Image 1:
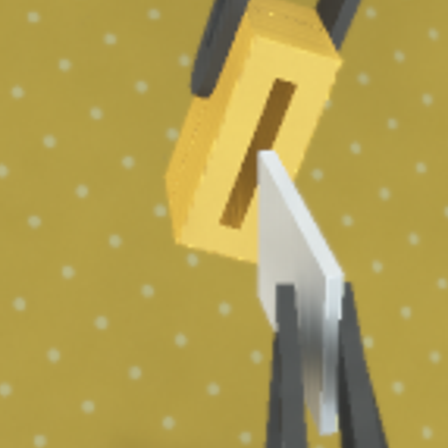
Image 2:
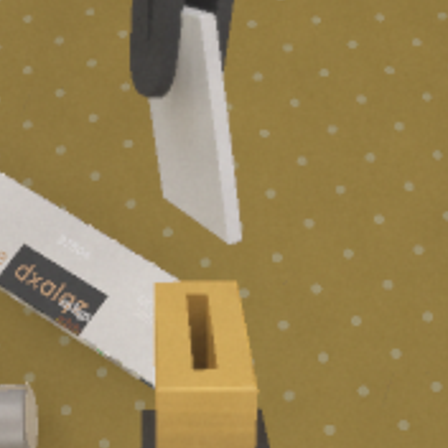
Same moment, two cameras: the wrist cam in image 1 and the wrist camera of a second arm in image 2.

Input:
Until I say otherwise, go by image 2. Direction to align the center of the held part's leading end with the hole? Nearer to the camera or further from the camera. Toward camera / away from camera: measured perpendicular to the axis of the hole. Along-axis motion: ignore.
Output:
Nearer

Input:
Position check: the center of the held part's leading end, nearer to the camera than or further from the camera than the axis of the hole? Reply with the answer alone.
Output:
Further

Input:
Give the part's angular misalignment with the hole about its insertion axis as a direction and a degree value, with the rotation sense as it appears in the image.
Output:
anticlockwise 21 deg

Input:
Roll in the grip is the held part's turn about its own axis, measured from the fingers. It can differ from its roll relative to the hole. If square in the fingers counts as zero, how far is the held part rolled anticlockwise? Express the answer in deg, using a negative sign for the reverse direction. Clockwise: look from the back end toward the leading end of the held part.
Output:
-1

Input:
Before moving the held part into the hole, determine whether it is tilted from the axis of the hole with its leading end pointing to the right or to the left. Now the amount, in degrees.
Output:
Right, 7°

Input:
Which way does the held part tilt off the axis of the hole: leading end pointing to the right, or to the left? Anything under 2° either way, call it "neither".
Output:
Right
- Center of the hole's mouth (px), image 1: [257, 155]
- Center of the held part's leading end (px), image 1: [266, 225]
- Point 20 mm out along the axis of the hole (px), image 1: [276, 218]
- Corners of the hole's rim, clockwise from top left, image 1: [275, 77], [297, 84], [239, 229], [218, 224]
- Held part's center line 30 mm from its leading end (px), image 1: [327, 349]
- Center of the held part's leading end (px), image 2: [200, 218]
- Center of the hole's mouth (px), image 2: [200, 329]
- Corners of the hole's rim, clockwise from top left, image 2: [186, 293], [207, 293], [217, 369], [192, 369]
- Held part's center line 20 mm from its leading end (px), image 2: [182, 87]
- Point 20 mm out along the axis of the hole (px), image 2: [201, 205]
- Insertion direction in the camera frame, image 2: [0.03, 0.84, 0.55]
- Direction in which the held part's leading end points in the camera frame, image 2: [0.15, 0.83, 0.53]
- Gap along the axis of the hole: 16.8 mm
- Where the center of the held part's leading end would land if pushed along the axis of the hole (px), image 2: [199, 320]
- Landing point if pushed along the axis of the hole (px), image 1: [250, 172]

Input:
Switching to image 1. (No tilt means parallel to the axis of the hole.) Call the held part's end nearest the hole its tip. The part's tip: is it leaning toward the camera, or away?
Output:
toward

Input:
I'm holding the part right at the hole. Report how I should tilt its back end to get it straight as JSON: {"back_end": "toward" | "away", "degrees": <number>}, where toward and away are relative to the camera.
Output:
{"back_end": "toward", "degrees": 4}

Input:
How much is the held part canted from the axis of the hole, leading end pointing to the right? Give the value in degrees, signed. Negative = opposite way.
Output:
-6

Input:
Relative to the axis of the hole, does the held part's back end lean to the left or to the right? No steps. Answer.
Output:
Right
